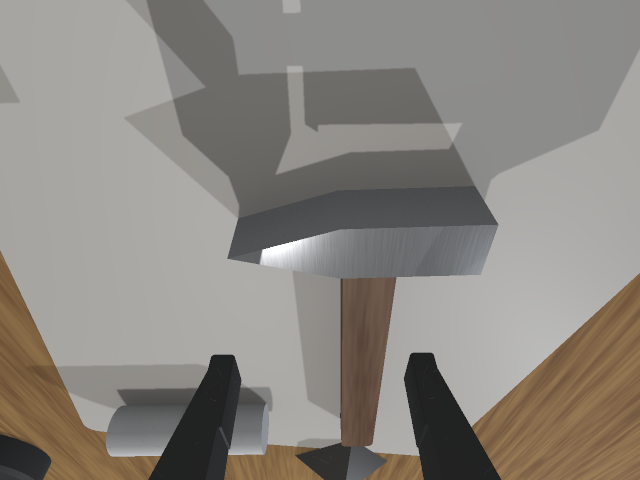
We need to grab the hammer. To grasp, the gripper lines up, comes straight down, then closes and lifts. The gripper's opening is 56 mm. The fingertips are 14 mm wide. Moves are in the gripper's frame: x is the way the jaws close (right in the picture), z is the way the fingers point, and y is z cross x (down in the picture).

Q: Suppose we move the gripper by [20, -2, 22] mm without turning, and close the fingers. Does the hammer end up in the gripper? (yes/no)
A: no
